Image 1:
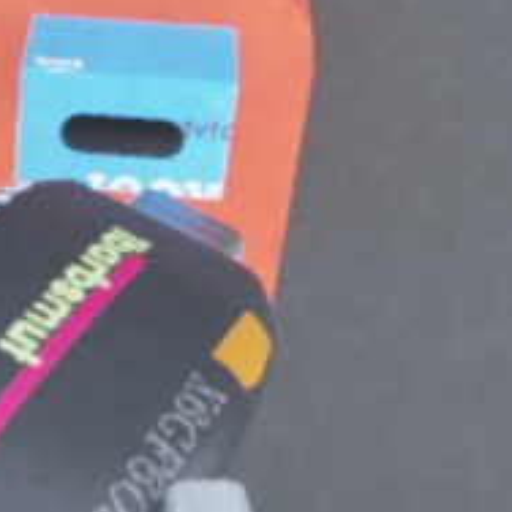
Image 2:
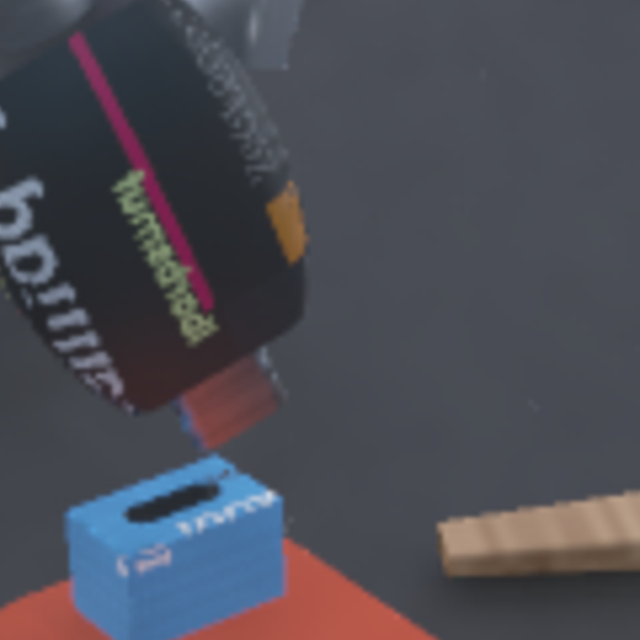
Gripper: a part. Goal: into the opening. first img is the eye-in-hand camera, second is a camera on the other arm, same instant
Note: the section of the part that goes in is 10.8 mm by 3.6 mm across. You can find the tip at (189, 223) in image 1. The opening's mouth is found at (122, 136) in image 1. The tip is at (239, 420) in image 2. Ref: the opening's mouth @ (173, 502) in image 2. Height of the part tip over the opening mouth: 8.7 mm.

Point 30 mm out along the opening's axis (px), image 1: (104, 326)
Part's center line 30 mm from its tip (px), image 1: (32, 402)
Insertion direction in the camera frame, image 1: [0.16, -0.58, 0.80]
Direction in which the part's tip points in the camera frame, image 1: [0.52, -0.49, 0.70]
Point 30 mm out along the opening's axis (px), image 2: (155, 233)
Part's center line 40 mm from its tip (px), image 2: (83, 104)
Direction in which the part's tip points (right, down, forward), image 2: [0.36, 0.71, 0.61]
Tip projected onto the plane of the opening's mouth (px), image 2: (243, 495)
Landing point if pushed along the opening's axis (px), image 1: (190, 174)
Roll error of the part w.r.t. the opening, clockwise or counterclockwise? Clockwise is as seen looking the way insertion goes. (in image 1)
Clockwise
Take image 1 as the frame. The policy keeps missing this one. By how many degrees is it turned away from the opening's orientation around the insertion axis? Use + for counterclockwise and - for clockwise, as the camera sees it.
-13°
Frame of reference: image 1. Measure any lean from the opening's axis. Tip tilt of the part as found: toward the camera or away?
As found, the tip is tilted 2° away from the camera.
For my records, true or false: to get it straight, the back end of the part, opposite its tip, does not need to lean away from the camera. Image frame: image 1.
False
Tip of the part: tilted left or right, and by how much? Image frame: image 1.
Right by 22°
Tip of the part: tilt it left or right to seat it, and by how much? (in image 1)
Left by 22°
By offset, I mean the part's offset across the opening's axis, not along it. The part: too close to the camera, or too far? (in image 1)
Too far
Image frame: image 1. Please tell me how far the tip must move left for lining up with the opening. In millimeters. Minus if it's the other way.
6.3
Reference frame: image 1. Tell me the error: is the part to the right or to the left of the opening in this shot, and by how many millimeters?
To the right, 6.3 millimeters
